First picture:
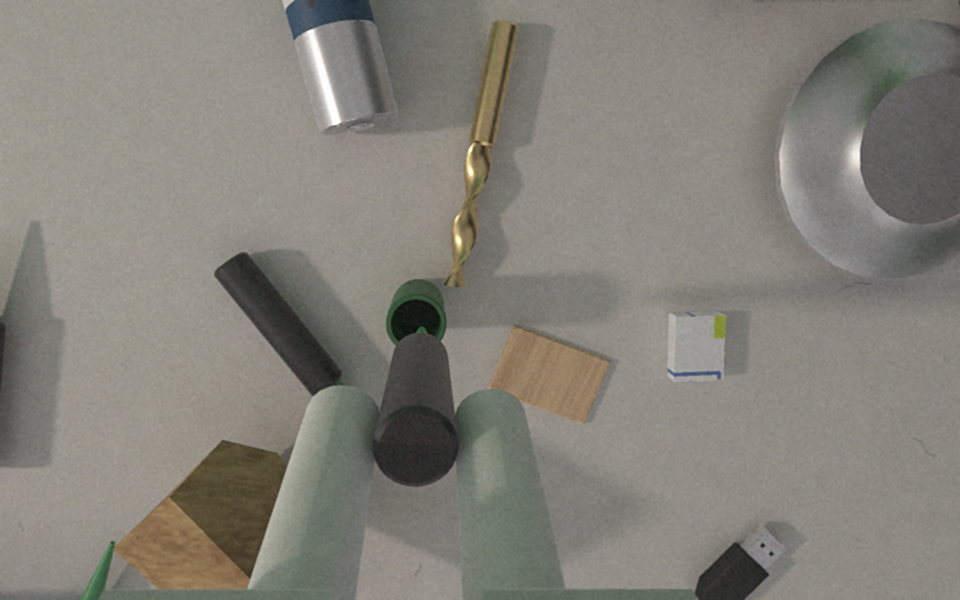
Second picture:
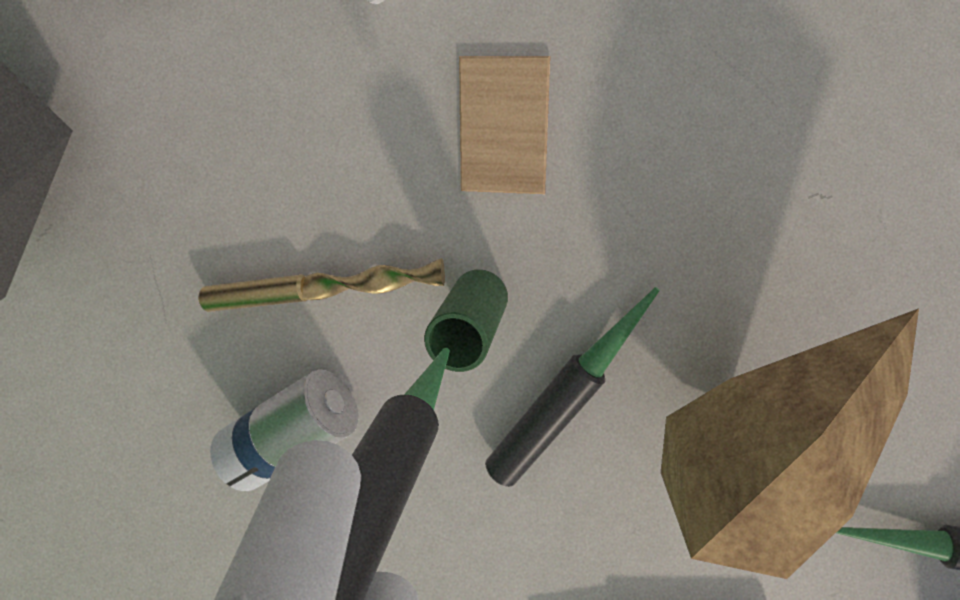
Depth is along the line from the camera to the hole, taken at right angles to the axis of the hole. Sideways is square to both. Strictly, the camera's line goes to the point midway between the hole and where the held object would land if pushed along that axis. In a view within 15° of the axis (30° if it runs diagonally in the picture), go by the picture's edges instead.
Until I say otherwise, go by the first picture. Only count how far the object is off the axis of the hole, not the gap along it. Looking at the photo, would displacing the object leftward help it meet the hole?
Yes

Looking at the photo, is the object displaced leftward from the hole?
No

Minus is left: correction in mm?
-2 mm
